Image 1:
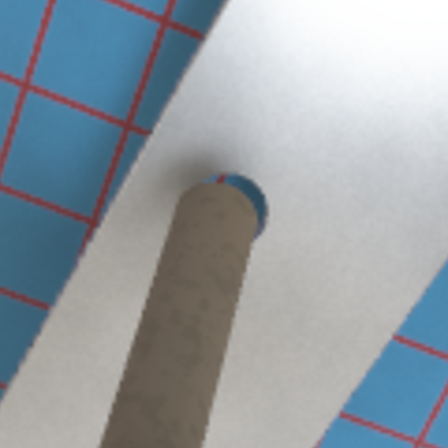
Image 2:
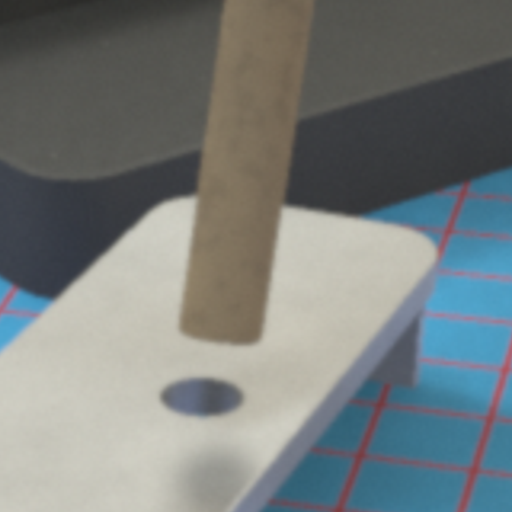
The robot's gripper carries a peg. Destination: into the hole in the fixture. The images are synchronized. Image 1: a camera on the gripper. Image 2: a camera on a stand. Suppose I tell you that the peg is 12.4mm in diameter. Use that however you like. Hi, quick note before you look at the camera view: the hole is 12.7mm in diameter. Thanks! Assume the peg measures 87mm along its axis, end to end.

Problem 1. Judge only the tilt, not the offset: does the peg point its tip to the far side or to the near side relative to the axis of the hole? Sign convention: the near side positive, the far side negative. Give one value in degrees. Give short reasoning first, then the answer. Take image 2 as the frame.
If it were straight, the peg would be seen about 63° from end-on
It's seen about 81° from end-on
Its tail end leans 81 - 63 = 18° to the far side, so its tip points to the near side
Answer: 18

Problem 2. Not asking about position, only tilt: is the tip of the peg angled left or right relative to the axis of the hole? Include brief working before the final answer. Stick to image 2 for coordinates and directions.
Tip at x=219, y=337
30 mm back along its center line: x=250, y=132
If it were straight, that would be at x=226, y=145
The difference has a component of 23.6 px right
At about 7.12 px/mm, that's 23.6 / 7.12 = 3.3 mm
Its tail end leans asin(3.3 / 30) = 6° that way, so its tip points left
Answer: Left

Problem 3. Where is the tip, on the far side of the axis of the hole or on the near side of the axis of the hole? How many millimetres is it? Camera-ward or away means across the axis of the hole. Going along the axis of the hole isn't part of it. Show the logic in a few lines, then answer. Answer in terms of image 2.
Image 2: tip at x=219, y=337, hole at x=202, y=396
Image 1: tip at x=217, y=215, hole at x=228, y=212
Let g be the gap along the axis, d the offset away from image 2's camera, and s the offset to the right in image 2
s ≈ 2.3 mm
In image 2 it looks 8.7 mm out along the axis: 0.88 g + 0.47 d = 8.7
In image 1 it looks 0.3 mm out along the axis: 0.31 g + 0.94 d - 0.16 s = 0.3
Solving: g = 11.5 mm, d = -3.1 mm
Answer: Near side, 3.1 mm

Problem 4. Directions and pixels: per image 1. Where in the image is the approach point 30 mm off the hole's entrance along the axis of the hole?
x=228, y=280

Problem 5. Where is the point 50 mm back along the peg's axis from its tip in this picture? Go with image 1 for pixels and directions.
x=152, y=444

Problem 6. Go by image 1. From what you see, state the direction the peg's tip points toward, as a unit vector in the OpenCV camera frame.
[0.16, -0.73, 0.67]

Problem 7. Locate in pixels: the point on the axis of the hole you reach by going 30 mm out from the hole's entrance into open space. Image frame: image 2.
x=208, y=212

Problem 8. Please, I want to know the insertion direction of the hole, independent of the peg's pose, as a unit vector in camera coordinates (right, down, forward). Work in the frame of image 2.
[0.05, 0.84, 0.54]

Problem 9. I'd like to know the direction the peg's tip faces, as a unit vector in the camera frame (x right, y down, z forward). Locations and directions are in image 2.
[-0.10, 0.96, 0.28]

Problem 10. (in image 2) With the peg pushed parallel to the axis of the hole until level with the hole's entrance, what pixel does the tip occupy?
x=216, y=406

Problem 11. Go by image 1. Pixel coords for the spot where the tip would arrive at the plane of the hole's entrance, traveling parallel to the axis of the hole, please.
x=217, y=192

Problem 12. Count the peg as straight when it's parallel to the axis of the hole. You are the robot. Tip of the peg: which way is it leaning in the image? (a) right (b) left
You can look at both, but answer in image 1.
a

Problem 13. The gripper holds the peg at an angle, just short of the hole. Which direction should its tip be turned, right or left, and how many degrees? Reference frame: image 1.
Left, 9 degrees
